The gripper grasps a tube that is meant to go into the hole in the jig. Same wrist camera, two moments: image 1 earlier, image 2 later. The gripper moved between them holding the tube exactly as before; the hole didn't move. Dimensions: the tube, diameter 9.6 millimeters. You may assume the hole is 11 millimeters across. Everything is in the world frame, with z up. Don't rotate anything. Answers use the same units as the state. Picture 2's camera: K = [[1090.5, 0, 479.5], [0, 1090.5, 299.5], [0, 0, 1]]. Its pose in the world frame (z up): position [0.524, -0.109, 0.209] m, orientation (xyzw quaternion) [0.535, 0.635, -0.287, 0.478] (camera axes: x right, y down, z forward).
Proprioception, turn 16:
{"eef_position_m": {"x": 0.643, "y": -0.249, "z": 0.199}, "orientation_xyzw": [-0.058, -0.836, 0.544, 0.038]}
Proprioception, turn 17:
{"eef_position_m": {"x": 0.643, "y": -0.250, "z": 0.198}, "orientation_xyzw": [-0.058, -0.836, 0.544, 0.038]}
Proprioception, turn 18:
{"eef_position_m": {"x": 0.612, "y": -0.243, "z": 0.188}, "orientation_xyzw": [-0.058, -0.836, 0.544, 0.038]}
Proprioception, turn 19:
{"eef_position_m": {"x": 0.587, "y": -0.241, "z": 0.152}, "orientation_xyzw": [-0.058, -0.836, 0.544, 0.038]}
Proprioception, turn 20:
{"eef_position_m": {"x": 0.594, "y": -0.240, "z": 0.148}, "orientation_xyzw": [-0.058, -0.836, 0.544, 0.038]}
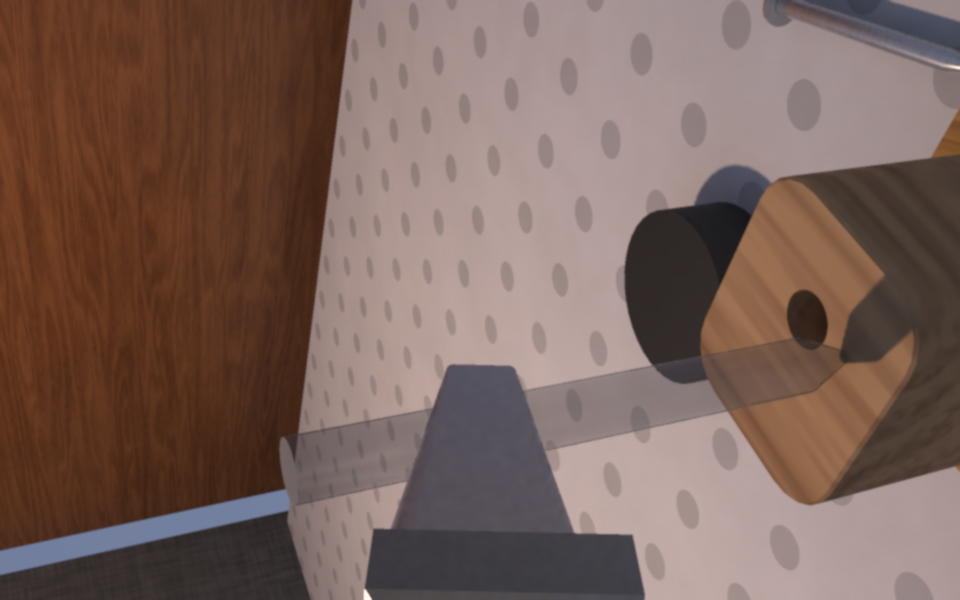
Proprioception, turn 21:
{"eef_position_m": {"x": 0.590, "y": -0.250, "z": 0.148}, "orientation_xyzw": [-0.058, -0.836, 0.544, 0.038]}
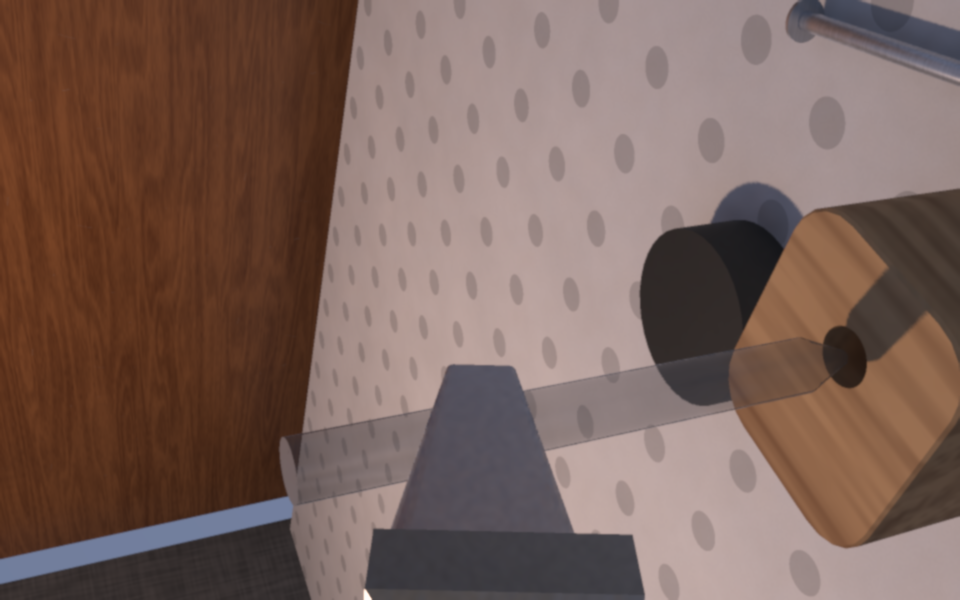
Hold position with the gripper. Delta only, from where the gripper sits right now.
{"x": 0.000, "y": 0.000, "z": 0.000}

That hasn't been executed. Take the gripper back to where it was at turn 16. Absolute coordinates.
{"x": 0.643, "y": -0.249, "z": 0.199}

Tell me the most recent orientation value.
[-0.058, -0.836, 0.544, 0.038]
